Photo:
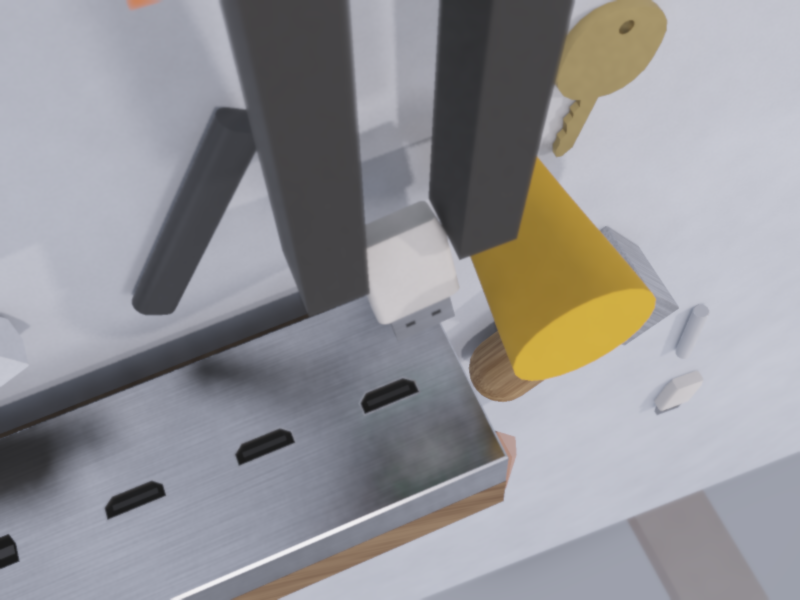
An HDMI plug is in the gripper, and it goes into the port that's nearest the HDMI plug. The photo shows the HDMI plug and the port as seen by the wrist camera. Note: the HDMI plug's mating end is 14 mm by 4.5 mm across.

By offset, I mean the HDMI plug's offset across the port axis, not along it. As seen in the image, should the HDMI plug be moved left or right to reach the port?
Left
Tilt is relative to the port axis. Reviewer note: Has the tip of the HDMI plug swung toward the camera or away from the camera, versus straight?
The tip has swung 9.6° toward the camera.
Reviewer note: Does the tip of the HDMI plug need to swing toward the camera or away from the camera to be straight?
The tip needs to swing 9.6° away from the camera.
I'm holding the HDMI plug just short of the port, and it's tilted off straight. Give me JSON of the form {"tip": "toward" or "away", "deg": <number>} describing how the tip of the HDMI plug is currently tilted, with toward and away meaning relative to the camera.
{"tip": "toward", "deg": 9.6}
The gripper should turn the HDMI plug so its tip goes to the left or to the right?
So the tip goes to the left.
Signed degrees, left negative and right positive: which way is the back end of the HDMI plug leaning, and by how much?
-7.0°
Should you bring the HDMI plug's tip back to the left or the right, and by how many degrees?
The left, 7.0°
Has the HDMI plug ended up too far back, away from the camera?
Yes
